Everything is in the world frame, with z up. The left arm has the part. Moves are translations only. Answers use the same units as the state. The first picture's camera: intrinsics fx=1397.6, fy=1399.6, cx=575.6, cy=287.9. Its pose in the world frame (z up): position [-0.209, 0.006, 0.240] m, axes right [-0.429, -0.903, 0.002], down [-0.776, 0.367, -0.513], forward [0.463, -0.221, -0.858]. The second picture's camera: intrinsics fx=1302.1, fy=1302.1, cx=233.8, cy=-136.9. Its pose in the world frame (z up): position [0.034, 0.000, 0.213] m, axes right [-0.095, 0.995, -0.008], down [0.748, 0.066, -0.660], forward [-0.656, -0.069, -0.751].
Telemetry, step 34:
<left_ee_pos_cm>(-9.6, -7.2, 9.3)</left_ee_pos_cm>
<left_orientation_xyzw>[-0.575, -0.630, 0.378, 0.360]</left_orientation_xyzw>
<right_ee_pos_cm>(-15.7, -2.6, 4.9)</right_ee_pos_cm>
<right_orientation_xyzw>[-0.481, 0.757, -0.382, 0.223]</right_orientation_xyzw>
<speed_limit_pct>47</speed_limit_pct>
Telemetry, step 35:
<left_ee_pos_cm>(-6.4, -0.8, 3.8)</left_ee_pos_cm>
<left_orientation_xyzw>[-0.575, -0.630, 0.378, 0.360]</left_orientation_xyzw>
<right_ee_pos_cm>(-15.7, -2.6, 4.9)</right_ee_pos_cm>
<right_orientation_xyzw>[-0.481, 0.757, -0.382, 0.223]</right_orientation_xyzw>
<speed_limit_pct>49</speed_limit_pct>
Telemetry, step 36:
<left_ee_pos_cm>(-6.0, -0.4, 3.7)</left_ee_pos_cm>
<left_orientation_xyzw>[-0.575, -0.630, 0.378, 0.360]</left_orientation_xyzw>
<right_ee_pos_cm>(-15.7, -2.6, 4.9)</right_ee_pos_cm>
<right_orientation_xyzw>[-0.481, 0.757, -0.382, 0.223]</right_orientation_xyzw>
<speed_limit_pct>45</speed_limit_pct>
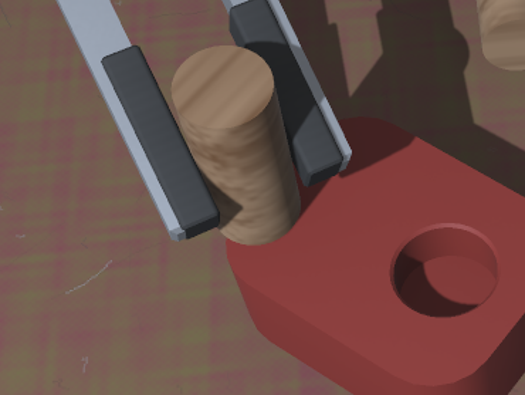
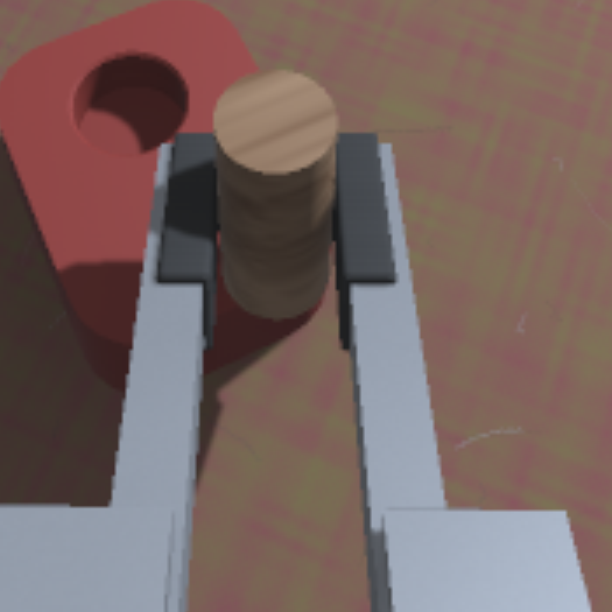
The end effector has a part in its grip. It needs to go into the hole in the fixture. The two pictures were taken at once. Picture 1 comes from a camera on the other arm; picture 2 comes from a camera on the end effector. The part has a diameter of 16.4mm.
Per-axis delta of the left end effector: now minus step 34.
(3.6, 6.8, -5.6)
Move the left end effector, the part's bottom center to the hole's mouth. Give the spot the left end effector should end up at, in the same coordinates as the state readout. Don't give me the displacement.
(-8.7, -3.1, 3.6)
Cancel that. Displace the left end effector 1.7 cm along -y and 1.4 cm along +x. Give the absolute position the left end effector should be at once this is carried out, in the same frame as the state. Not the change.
(-4.6, -2.1, 3.7)
